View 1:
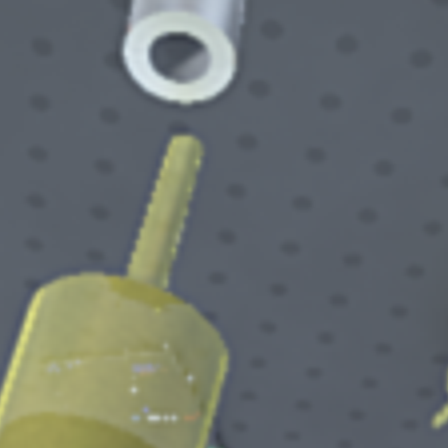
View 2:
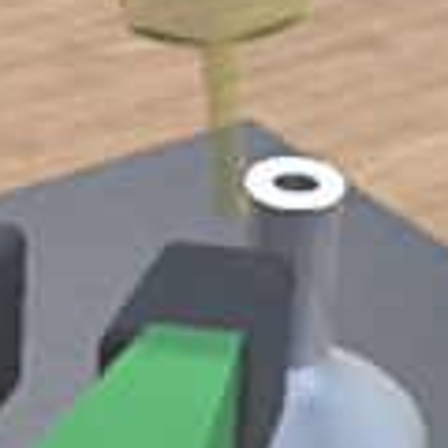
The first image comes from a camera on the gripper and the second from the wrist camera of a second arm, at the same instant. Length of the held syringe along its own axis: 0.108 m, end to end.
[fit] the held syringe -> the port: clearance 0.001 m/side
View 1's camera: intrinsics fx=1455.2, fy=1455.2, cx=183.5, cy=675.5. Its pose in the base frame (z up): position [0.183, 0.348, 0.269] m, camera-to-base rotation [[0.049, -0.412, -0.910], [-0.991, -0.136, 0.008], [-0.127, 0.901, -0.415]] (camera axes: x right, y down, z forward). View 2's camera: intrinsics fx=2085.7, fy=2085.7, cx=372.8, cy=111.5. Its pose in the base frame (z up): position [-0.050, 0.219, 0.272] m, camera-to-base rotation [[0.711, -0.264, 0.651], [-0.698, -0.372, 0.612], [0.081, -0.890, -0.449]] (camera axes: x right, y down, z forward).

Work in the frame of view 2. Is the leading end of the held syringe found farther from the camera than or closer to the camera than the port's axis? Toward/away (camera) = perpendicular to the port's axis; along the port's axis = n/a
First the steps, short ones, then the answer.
View 2: tip at [231, 213], port at [295, 182]
View 1: tip at [187, 146], port at [179, 57]
Let g be the gap along the axis, d the offset away from view 2's camera, and s the offset to the right in view 2
s ≈ -6.5 mm
In view 2 it looks -3.6 mm out along the axis: 0.88 g + 0.48 d + 0.01 s = -3.6
In view 1 it looks 7.6 mm out along the axis: 0.68 g - 0.45 d - 0.58 s = 7.6
Solving: g = 0.3 mm, d = -8.0 mm
=> closer
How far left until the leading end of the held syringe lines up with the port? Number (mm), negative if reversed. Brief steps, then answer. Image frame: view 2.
Tip at [231, 213], port at [295, 182]
Gap along the axis ≈ 0.3 mm
Pushed straight in, it lands at [231, 216]
Its miss has a component of 62.2 px left
Scale that way ≈ 9.6 px/mm
Offset = 62.2 / 9.6 = 6.5 mm
=> -6.5
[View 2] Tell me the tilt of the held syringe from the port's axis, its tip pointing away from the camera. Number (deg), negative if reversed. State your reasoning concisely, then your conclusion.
If it were straight, the held syringe would be seen about 60° from end-on
It's seen about 63° from end-on
Its rear end leans 63 - 60 = 3° farther from the camera, so its tip points closer to the camera
=> -3
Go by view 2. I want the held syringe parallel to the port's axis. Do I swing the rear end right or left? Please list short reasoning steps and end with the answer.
Tip at [231, 213]
20 mm back along its center line: [217, 33]
If it were straight, that would be at [241, 36]
The difference has a component of 24.6 px left
At about 10.2 px/mm, that's 24.6 / 10.2 = 2.4 mm
Its rear end leans asin(2.4 / 20) = 7° that way, so its tip points right
=> right
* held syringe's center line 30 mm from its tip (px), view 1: [107, 409]
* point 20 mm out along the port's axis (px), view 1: [149, 230]
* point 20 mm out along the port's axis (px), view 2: [308, 11]
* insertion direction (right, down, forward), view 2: [-0.08, 0.89, 0.45]
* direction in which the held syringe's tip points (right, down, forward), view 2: [0.04, 0.91, 0.42]
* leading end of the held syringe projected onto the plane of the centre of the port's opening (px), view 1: [187, 143]
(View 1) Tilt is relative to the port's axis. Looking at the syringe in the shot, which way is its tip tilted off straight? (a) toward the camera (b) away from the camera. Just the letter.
a
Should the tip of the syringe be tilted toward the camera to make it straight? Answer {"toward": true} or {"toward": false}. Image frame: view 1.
{"toward": false}
